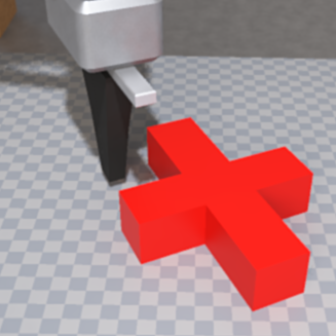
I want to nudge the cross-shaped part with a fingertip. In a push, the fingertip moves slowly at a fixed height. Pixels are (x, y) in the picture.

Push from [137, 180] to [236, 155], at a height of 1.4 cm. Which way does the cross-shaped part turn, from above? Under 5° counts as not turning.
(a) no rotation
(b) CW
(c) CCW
b
